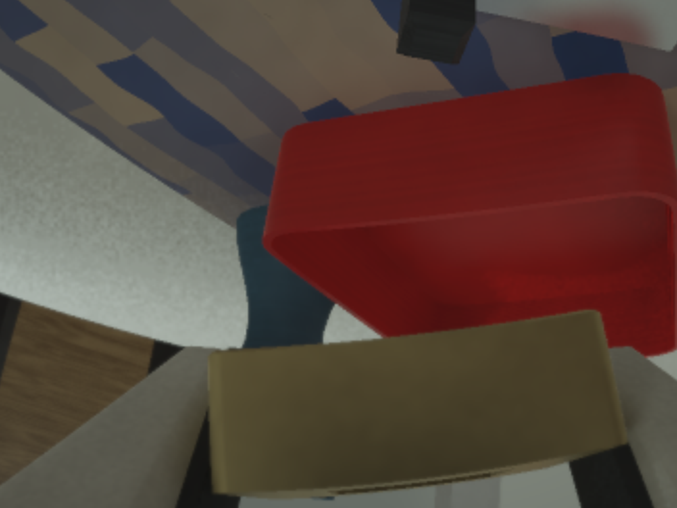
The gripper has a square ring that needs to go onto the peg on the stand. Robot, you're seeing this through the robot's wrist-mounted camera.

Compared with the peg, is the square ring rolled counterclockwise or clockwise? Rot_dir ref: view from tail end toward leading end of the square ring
counterclockwise
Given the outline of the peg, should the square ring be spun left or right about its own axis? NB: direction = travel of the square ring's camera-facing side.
right
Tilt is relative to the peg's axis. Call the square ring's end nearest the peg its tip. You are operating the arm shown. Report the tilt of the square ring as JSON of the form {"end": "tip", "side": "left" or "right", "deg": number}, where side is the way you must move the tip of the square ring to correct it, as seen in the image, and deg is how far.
{"end": "tip", "side": "right", "deg": 11}
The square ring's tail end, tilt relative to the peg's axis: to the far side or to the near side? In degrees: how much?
far side, 1 degree
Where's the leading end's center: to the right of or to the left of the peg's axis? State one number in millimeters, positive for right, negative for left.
-0.9
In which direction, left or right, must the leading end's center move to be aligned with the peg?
right
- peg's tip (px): [434, 46]
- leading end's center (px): [403, 373]
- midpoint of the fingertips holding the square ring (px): [409, 395]
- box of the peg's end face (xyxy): [407, 27, 462, 64]
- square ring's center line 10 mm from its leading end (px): [415, 466]
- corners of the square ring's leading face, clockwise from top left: [202, 349], [604, 305], [530, 380], [270, 409]
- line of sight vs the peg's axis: 50 degrees
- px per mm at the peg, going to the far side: 4.7
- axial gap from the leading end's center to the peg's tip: 44.1 mm
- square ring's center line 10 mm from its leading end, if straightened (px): [396, 466]
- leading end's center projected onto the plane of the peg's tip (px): [427, 48]
